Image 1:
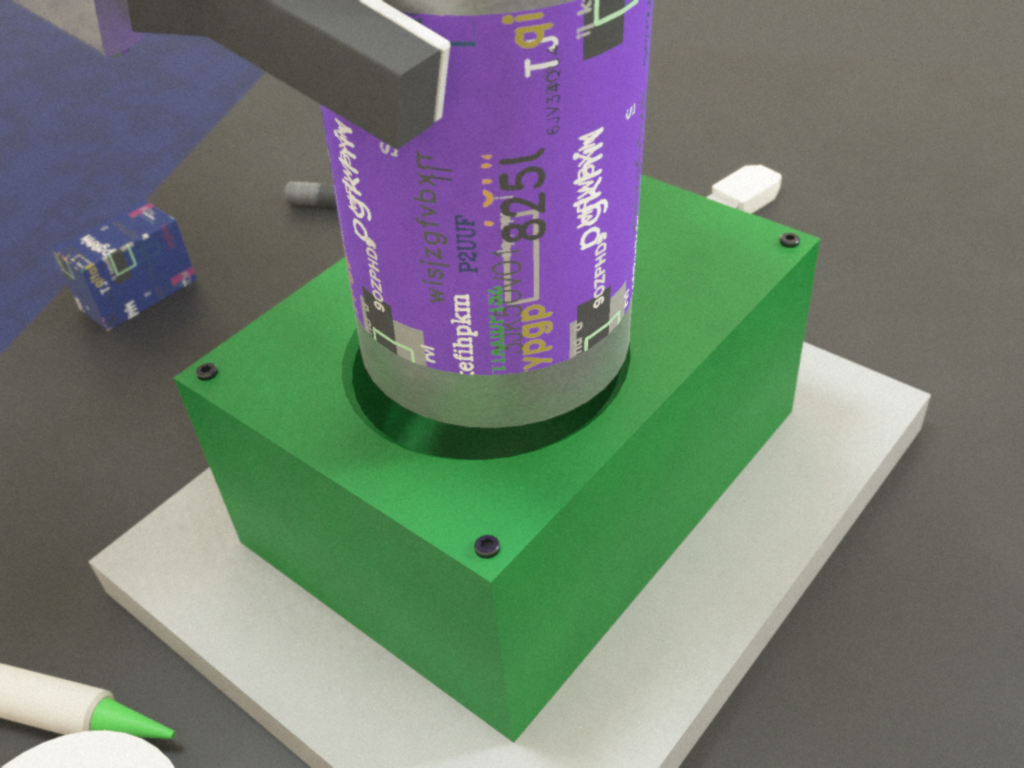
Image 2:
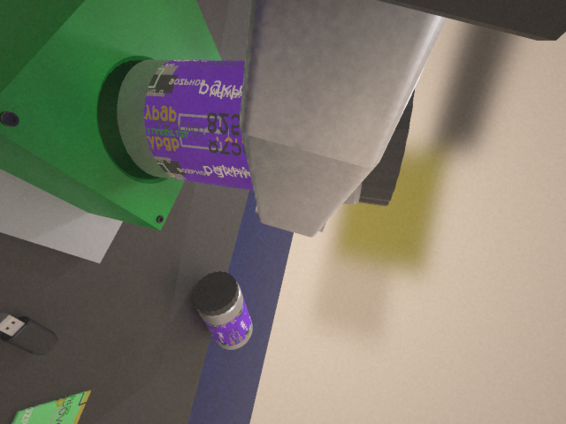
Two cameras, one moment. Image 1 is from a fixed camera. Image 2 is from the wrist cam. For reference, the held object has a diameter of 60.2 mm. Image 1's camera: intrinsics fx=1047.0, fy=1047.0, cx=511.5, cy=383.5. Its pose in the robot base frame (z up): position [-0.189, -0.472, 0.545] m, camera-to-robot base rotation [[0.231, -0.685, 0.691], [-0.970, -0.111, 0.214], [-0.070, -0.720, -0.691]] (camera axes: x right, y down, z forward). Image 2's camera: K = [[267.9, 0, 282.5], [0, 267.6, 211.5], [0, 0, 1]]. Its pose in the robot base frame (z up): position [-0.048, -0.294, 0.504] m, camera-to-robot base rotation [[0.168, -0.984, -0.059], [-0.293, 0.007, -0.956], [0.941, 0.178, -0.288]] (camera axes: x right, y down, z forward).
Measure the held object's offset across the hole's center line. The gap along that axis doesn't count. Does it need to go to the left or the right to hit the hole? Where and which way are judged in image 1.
left

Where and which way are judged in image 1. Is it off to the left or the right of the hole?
right

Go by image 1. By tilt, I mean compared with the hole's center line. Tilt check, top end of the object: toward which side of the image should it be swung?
Left

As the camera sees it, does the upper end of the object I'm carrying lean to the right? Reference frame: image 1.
Yes

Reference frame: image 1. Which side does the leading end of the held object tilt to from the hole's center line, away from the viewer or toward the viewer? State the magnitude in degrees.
Toward, 1 degree

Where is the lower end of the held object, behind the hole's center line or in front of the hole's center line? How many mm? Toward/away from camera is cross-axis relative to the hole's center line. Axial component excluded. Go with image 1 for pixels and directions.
Behind, 1.4 mm

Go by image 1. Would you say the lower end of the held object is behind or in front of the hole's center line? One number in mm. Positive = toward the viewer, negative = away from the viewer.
-1.4
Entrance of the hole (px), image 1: [485, 353]
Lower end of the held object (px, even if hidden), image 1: [495, 339]
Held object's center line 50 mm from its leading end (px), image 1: [485, 142]
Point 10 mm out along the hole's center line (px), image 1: [481, 319]
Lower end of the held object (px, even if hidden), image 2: [161, 122]
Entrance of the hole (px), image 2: [153, 124]
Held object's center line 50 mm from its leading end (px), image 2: [244, 129]
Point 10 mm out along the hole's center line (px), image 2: [168, 126]
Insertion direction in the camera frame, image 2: [-0.94, -0.18, 0.29]
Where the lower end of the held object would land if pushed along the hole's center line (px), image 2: [157, 121]
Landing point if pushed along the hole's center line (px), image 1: [496, 347]
